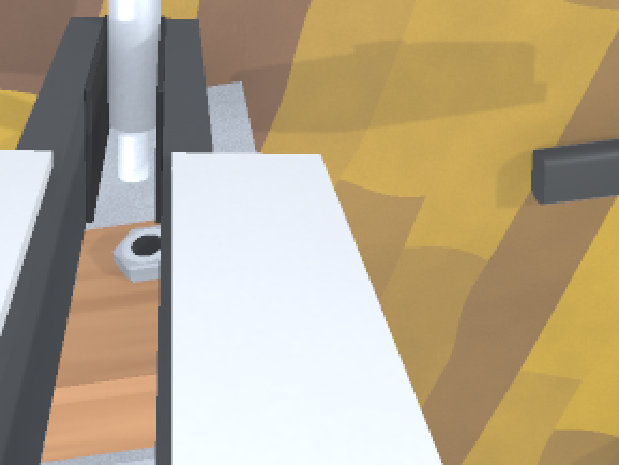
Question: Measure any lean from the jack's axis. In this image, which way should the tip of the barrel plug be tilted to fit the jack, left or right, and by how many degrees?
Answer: Right, 11 degrees
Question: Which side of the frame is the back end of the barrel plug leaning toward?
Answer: Right
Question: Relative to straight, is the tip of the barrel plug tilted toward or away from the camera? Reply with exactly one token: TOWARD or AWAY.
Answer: TOWARD
